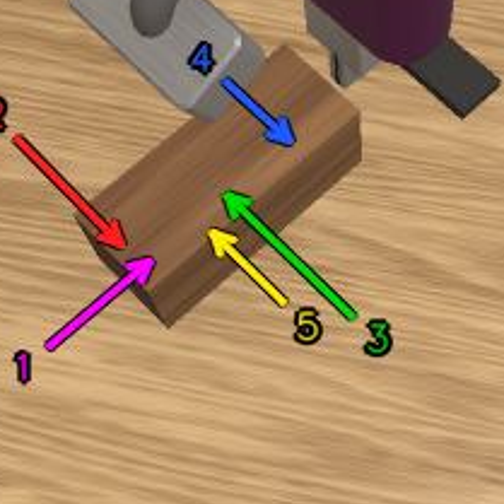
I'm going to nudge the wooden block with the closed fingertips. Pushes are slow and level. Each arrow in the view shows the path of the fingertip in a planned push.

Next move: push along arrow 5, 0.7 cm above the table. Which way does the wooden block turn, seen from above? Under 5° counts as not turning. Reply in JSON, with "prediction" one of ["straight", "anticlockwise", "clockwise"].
{"prediction": "clockwise"}
